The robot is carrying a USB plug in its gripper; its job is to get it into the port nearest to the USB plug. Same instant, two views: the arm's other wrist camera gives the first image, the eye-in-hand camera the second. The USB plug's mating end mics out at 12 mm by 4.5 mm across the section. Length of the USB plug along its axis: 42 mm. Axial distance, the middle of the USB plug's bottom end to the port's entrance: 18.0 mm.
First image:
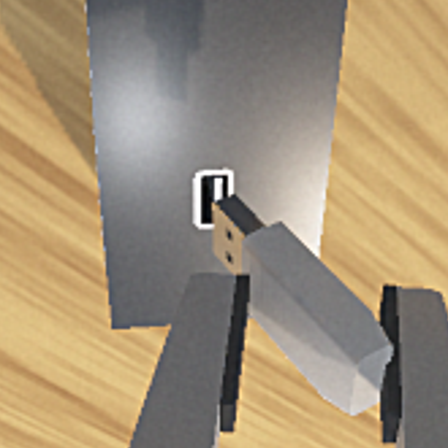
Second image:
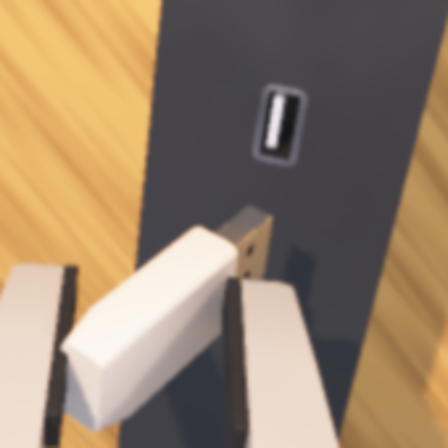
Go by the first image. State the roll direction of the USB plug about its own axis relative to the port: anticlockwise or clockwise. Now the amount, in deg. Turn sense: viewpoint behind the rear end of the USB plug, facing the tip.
Anticlockwise, 1°
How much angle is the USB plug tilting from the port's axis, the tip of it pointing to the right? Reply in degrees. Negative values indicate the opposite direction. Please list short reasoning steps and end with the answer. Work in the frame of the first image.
Tip at (223, 222)
30 mm back along its center line: (324, 331)
If it were straight, that would be at (248, 355)
The difference has a component of 79.7 px to the right
At about 6.55 px/mm, that's 79.7 / 6.55 = 12.2 mm
Its rear end leans asin(12.2 / 30) = 24° that way, so its tip points to the left
=> -24
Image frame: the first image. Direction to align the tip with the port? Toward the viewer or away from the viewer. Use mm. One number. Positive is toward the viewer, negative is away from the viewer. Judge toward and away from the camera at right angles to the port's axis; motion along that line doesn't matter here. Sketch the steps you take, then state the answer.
The first image: tip at (223, 222), port at (214, 199)
The second image: tip at (256, 239), port at (279, 125)
Let g be the gap along the axis, d the offset away from the first image's camera, and s the offset to the right in the first image
s ≈ 0.9 mm
In the first image it looks 4.2 mm out along the axis: 0.67 g + 0.74 d = 4.2
In the second image it looks 18.2 mm out along the axis: 0.52 g - 0.83 d + 0.21 s = 18.2
Solving: g = 17.9 mm, d = -10.5 mm
=> -10.5
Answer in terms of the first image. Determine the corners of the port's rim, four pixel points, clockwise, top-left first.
(200, 175), (228, 173), (226, 222), (200, 224)
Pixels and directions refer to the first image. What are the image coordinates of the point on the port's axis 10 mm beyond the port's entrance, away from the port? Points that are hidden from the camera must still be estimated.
(220, 234)
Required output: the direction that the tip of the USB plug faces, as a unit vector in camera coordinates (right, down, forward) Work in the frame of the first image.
[-0.56, -0.52, 0.64]
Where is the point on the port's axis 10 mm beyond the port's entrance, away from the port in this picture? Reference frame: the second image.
(270, 157)
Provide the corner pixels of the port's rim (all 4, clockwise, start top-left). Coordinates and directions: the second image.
(269, 89), (301, 96), (289, 160), (258, 154)
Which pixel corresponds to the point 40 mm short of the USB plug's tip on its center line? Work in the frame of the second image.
(89, 380)
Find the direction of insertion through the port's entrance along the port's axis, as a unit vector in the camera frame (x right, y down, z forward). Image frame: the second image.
[0.27, -0.51, 0.82]
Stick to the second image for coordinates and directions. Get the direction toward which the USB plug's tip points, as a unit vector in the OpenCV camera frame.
[0.64, -0.41, 0.65]
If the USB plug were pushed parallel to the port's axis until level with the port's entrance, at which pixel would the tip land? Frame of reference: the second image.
(274, 178)
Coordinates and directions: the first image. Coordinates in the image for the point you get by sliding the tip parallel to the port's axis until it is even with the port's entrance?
(211, 157)
